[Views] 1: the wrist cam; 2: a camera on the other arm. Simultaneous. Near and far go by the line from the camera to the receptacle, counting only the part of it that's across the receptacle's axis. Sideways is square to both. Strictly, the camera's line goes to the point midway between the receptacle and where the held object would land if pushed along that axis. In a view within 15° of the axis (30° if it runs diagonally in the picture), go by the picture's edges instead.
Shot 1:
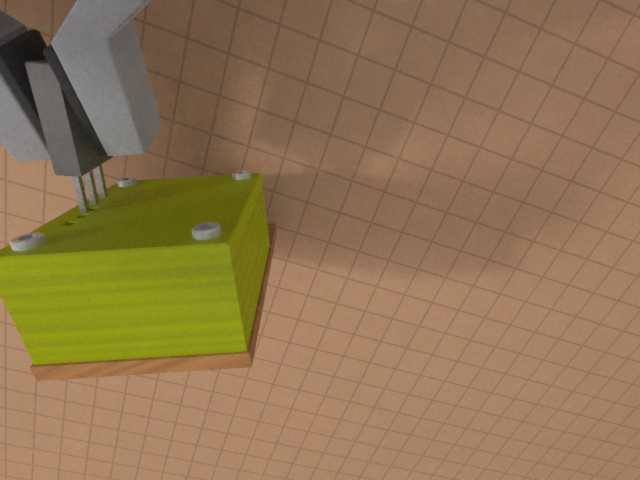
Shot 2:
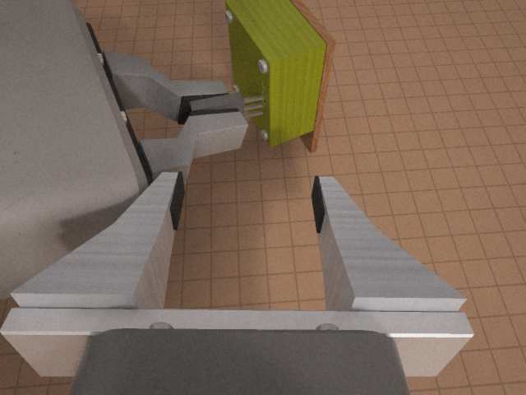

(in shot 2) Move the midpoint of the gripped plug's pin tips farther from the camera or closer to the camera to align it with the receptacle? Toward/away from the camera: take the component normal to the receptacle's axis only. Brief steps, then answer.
Shot 2: tip at x=262, y=104, receptacle at x=263, y=93
Shot 1: tip at x=95, y=203, receptacle at x=81, y=215
Let g be the gap along the axis, d the offset away from shot 2's camera, and s the offset downward in shot 2
s ≈ 4.9 mm
In shot 2 it looks 2.3 mm out along the axis: 0.95 g + 0.3 d = 2.3
In shot 1 it looks 4.0 mm across the axis (right is positive): 0.97 d - 0.26 s = 4.0
Solving: g = 0.7 mm, d = 5.4 mm
Answer: Closer
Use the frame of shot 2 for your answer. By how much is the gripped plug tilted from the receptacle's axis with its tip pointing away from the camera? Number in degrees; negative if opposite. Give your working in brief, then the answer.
If it were straight, the gripped plug would be seen about 73° from end-on
It's seen about 75° from end-on
Its back end leans 75 - 73 = 2° farther from the camera, so its tip points closer to the camera
Answer: -2
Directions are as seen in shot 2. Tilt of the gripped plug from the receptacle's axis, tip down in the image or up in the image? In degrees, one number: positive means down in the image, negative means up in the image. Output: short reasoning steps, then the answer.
Tip at x=262, y=104
10 mm back along its center line: x=243, y=108
If it were straight, that would be at x=244, y=111
The difference has a component of 3.2 px up in the image
At about 2.11 px/mm, that's 3.2 / 2.11 = 1.5 mm
Its back end leans asin(1.5 / 10) = 9° that way, so its tip points down in the image
Answer: 9
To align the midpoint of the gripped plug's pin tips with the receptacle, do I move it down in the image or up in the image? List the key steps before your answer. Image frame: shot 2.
Tip at x=262, y=104, receptacle at x=263, y=93
Gap along the axis ≈ 0.7 mm
Pushed straight in, it lands at x=264, y=104
Its miss has a component of 10.5 px down in the image
Scale that way ≈ 2.13 px/mm
Offset = 10.5 / 2.13 = 4.9 mm
Answer: Up
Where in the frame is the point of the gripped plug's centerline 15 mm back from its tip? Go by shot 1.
x=82, y=149
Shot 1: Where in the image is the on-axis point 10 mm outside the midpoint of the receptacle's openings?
x=67, y=177
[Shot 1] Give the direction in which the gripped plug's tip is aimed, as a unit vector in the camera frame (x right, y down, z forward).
[-0.08, 0.88, 0.48]
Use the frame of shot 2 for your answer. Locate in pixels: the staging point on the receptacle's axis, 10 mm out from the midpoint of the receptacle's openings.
x=244, y=100
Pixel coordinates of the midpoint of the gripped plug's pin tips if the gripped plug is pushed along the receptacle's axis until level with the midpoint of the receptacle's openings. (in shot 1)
x=95, y=206
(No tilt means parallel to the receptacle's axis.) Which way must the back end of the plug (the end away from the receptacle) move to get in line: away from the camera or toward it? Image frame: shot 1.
Away from the camera
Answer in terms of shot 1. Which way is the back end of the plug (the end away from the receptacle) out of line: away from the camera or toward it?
Toward it
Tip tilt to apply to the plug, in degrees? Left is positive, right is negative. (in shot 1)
-4°
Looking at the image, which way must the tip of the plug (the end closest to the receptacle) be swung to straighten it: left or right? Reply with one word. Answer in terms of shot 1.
right
